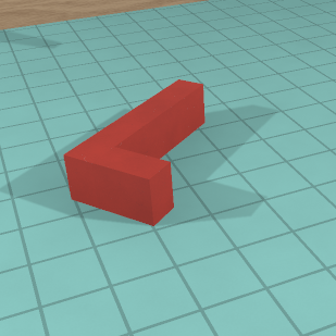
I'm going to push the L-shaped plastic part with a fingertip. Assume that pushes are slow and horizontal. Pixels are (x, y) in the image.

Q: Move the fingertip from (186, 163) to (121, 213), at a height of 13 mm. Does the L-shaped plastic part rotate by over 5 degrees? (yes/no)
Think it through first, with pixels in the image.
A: In the image, it goes mostly left.
The center of mass is at (141, 147).
The push's line passes below the center of mass.
Pushing left, below the center of mass, turns it clockwise.
Answer: yes
